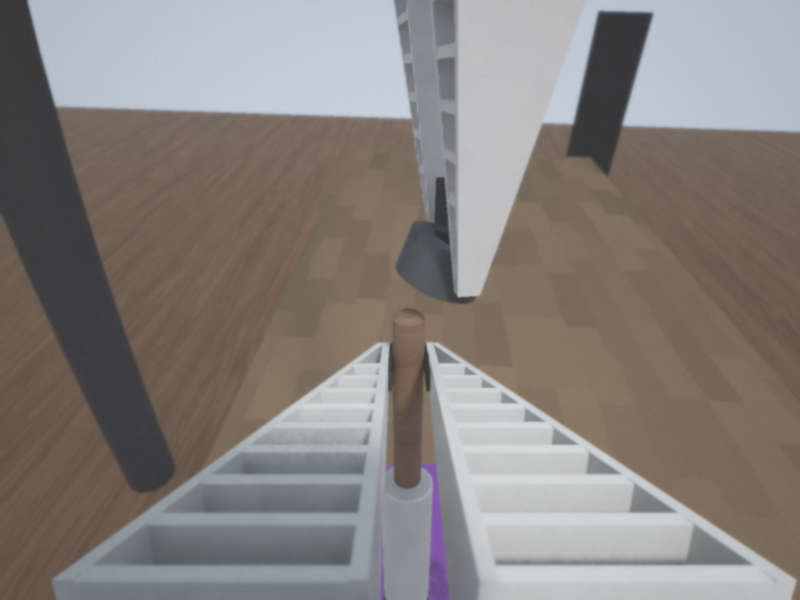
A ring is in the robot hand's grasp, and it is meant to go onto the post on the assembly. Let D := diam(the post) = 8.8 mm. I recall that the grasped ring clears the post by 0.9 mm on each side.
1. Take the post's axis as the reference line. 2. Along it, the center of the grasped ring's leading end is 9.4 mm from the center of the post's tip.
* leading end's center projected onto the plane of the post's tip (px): [434, 313]
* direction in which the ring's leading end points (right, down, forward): [-0.36, 0.85, 0.39]
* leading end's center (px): [435, 281]
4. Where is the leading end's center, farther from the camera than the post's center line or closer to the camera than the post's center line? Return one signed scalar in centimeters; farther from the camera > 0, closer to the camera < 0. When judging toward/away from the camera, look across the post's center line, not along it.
0.0
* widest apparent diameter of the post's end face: 21 px
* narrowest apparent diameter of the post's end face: 10 px
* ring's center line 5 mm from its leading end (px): [442, 264]
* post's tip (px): [408, 312]
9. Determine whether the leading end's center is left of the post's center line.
no
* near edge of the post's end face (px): [408, 317]
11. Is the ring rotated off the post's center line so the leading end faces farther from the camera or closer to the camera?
closer
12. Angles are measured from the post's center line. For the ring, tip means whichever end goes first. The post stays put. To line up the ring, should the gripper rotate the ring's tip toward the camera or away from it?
Rotate the tip 2° away from the camera.
